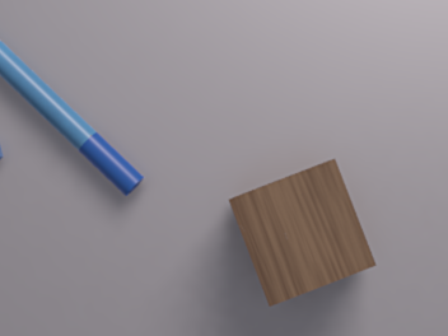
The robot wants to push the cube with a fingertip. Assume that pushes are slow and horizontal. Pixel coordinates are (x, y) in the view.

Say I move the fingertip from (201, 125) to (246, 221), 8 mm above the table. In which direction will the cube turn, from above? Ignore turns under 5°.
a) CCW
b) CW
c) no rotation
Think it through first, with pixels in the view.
In the view, it goes mostly down.
The center of mass is at (301, 229).
The push's line passes left of the center of mass.
Pushing down, left of the center of mass, turns it counterclockwise.
Answer: a
